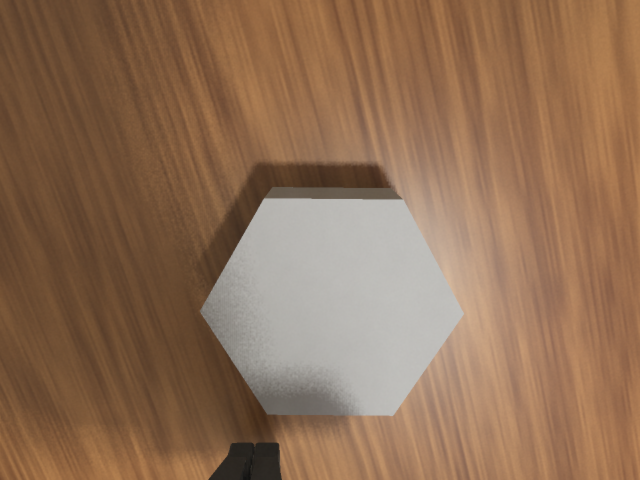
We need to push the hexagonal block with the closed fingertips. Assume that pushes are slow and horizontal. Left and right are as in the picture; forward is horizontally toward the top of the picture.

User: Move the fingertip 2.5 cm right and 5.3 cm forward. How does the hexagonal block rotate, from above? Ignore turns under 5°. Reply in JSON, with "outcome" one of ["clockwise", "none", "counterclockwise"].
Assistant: {"outcome": "none"}

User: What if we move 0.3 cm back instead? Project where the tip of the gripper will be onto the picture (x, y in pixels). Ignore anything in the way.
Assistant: (255, 466)
